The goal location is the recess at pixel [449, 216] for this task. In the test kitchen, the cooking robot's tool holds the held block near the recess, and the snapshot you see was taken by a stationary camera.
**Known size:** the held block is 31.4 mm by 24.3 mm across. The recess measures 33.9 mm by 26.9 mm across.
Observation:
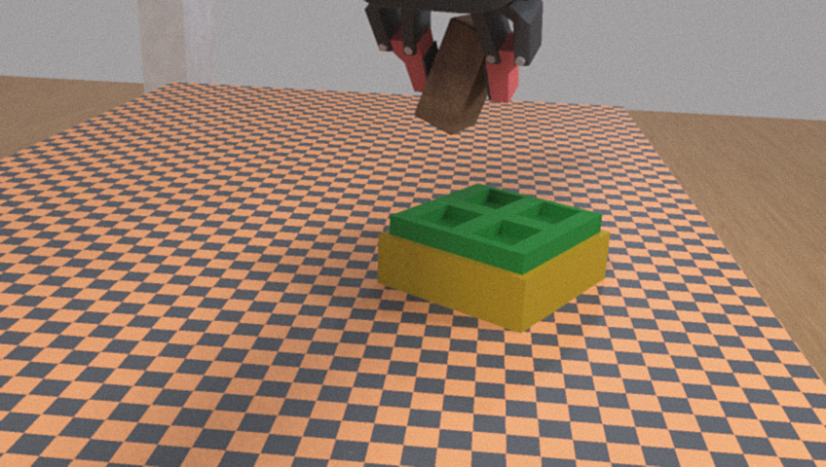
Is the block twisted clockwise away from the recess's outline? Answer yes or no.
No

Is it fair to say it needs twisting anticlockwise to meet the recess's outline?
No

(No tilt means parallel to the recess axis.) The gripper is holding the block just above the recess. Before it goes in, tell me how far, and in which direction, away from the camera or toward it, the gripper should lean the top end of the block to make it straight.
9 degrees, away from the camera

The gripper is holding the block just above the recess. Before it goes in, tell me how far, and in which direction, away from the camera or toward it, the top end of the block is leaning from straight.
9 degrees, toward the camera

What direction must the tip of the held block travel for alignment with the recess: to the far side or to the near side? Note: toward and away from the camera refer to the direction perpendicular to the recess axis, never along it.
far side

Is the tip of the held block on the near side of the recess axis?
yes

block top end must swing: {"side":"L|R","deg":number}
{"side":"L","deg":18}

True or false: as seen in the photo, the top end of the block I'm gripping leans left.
False

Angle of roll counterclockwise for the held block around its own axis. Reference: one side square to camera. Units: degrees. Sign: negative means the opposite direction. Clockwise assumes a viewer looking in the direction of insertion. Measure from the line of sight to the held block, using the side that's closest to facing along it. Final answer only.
-19
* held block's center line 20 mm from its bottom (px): [458, 87]
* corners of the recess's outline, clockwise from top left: [414, 217], [447, 204], [484, 214], [451, 228]
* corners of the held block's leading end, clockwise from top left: [415, 116], [439, 106], [472, 125], [450, 135]
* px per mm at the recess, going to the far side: 0.5
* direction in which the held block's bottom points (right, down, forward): [-0.34, 0.82, 0.47]
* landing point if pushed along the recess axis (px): [439, 226]
